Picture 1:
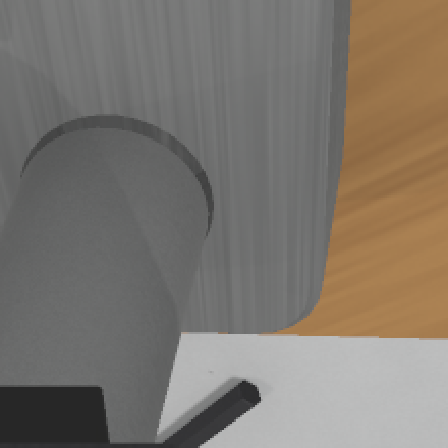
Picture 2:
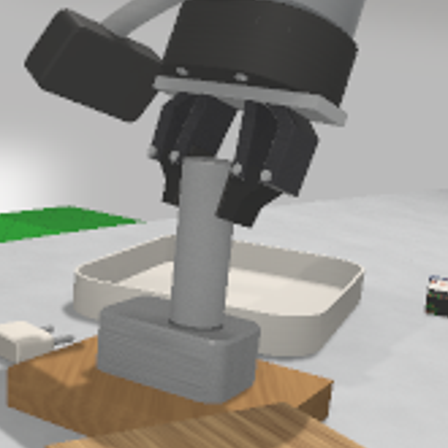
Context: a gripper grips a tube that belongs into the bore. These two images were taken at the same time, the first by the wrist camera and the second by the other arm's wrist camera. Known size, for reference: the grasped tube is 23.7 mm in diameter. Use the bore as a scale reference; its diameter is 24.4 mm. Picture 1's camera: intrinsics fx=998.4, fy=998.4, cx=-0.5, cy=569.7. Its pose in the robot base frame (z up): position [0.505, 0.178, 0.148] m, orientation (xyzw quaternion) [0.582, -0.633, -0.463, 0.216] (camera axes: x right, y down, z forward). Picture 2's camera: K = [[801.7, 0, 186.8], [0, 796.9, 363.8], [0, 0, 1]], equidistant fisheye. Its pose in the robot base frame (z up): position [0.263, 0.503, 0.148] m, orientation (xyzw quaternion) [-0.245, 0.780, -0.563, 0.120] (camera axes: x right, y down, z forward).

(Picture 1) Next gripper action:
It's lined up and straight, so guide it straight in.
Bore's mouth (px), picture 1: [114, 204]
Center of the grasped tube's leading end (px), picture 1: [111, 214]
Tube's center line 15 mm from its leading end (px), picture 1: [83, 300]
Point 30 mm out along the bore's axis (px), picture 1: [56, 385]
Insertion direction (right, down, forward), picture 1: [0.27, -0.84, 0.48]
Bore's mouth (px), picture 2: [195, 323]
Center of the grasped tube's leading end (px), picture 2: [196, 319]
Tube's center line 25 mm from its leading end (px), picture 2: [201, 263]
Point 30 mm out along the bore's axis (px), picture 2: [202, 256]
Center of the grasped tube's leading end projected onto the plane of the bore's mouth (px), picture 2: [195, 323]
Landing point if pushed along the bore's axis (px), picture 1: [114, 204]
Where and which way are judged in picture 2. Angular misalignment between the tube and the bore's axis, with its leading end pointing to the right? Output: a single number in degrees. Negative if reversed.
0
